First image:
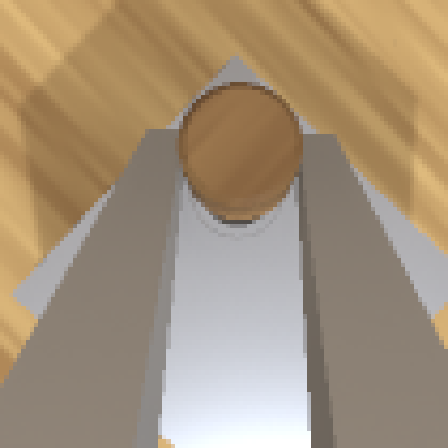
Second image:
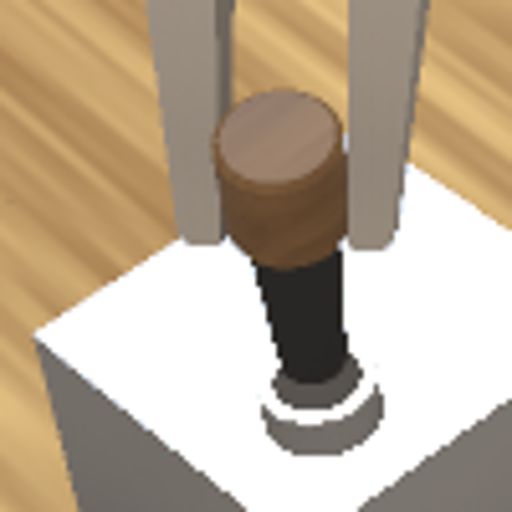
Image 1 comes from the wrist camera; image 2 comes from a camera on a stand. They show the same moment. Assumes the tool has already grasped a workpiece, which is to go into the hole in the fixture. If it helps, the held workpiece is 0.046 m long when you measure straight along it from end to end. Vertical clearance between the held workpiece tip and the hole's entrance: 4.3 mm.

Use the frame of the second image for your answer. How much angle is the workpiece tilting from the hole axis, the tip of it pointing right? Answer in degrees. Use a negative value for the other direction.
-1

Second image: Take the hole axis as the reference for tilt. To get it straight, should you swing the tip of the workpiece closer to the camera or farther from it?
closer

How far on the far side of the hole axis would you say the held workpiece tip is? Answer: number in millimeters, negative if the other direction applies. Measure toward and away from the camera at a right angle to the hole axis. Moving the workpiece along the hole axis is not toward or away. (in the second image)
0.0

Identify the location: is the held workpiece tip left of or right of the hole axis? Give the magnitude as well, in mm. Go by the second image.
0.0 mm
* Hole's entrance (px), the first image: x=237, y=190
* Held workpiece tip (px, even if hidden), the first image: x=239, y=192
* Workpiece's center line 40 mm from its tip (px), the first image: x=240, y=150
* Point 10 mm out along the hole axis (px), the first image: x=241, y=194
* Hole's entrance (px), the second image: x=317, y=379
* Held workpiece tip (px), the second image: x=312, y=355
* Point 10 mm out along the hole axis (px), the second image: x=307, y=324
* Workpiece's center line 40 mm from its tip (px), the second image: x=282, y=168
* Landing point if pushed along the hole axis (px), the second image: x=317, y=379
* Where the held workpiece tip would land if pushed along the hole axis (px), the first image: x=237, y=190
